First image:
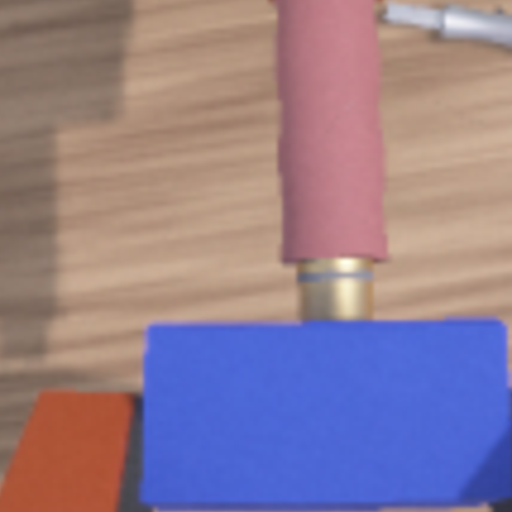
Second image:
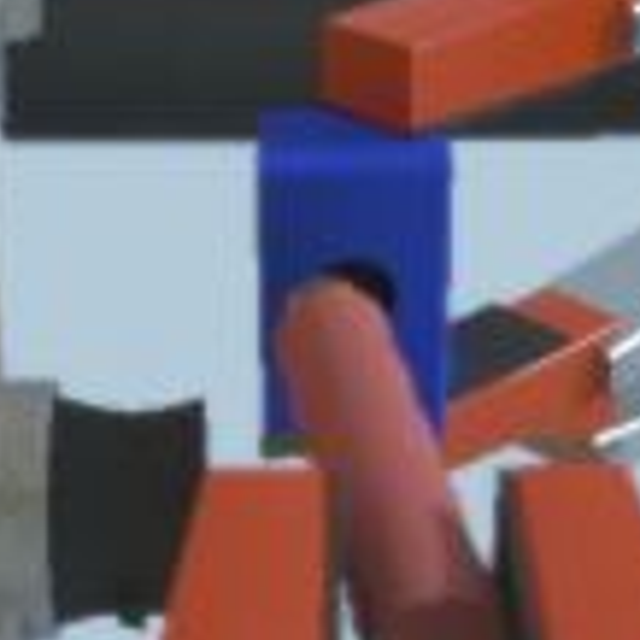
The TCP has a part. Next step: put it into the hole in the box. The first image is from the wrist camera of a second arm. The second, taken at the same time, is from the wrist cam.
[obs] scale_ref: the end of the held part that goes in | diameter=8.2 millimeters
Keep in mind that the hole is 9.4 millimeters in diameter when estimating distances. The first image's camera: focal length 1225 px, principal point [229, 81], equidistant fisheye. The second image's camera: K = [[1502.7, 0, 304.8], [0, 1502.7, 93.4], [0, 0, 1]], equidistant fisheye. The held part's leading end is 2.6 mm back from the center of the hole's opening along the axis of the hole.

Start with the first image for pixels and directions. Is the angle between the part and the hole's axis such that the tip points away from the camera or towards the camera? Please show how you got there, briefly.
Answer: Tip at [336, 321]
30 mm back along its center line: [327, 54]
If it were straight, that would be at [330, 68]
The difference has a component of 17.7 px towards the camera
At about 3.46 px/mm, that's 17.7 / 3.46 = 5.1 mm
Its tail end leans asin(5.1 / 30) = 10° that way, so its tip points away from the camera
=> Away
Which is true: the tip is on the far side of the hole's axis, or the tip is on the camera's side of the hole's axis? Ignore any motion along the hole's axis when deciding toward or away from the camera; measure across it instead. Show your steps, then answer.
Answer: The first image: tip at [336, 321], hole at [343, 339]
The second image: tip at [321, 310], hole at [355, 295]
Let g be the gap along the axis, d the offset away from the first image's camera, and s the offset to the right in the first image
s ≈ -0.7 mm
In the first image it looks 1.9 mm out along the axis: 0.98 g - 0.18 d = 1.9
In the second image it looks -3.7 mm across the axis (right is positive): -1.0 d + 0.08 s = -3.7
Solving: g = 2.6 mm, d = 3.6 mm
=> Far side
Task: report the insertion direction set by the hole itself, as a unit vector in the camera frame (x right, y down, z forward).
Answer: [0.00, 0.92, -0.38]
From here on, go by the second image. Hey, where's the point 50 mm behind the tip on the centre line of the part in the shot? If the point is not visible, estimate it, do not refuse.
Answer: [420, 597]
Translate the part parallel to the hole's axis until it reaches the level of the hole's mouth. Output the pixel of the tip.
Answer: [322, 299]
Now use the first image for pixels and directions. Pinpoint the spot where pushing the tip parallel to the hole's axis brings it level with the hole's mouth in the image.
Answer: [337, 345]
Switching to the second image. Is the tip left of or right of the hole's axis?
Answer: Left
